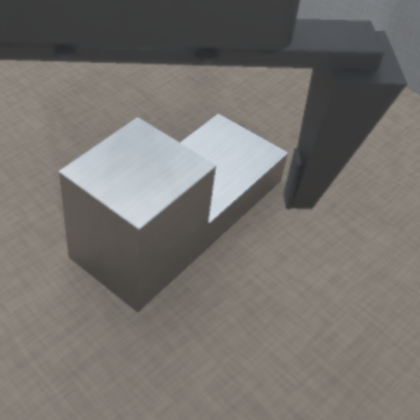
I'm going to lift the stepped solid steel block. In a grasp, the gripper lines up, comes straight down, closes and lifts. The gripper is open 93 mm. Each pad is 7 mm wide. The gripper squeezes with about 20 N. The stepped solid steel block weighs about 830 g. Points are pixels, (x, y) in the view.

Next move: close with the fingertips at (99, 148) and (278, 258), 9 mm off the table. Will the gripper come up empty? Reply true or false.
false
